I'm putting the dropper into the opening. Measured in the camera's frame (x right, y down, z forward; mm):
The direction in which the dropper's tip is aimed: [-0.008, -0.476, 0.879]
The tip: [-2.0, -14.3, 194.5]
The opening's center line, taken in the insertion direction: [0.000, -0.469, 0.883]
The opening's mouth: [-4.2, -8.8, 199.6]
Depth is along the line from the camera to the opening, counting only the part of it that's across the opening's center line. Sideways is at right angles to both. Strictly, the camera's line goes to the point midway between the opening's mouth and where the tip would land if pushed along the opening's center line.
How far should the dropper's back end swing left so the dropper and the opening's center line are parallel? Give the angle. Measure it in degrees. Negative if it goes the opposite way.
0
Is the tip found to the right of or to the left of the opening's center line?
Right
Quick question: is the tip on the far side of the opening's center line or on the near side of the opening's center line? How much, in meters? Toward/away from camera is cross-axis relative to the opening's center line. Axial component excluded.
Near side, 0.0074 m
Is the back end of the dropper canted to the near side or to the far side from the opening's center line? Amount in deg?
0°
